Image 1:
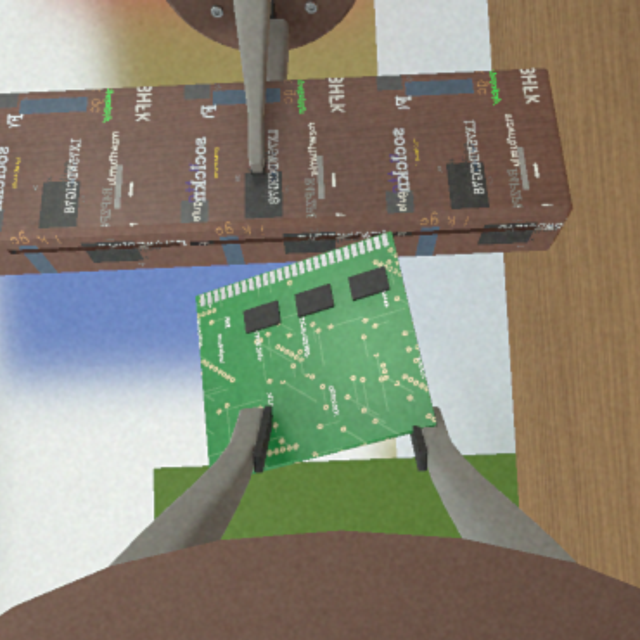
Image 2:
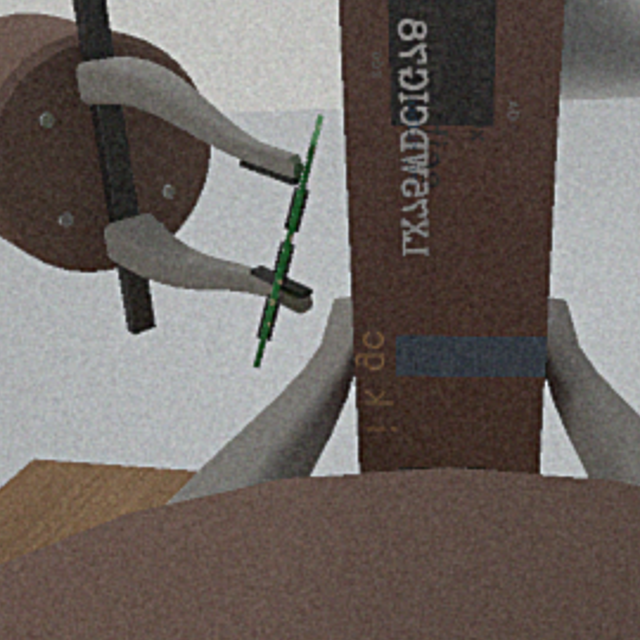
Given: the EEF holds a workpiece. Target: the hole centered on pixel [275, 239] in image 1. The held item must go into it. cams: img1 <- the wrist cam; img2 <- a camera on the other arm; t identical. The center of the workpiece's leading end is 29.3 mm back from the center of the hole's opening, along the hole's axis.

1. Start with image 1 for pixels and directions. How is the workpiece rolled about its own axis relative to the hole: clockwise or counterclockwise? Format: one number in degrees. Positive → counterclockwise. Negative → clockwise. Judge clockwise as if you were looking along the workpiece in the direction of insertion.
17

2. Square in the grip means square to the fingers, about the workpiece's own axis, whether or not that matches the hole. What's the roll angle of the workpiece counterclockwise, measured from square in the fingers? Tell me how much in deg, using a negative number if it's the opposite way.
17

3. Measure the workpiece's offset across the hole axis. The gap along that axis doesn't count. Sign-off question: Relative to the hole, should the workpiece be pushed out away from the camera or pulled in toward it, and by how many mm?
Out away from the camera, 34.0 mm

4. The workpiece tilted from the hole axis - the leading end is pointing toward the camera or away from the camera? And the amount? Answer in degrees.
away, 7°
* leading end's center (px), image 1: (290, 265)
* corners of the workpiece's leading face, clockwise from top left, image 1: (197, 294), (388, 231), (389, 235), (200, 297)
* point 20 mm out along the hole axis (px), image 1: (276, 296)
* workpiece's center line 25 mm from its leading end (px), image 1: (303, 350)
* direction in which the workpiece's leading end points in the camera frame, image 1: [-0.15, -0.90, 0.40]
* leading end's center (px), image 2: (283, 259)
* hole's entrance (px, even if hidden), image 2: (430, 286)
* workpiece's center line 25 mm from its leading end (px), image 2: (290, 232)
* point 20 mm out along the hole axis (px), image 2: (432, 248)
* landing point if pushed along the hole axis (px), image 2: (257, 316)
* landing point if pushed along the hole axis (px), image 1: (288, 170)

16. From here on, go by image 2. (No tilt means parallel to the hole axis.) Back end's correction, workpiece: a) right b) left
a

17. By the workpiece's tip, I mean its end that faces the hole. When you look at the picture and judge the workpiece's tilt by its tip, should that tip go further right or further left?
The tip should go further left.

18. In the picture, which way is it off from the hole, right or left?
left

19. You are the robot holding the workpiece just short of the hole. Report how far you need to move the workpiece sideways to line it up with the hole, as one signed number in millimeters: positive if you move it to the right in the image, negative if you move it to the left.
+30.5 mm
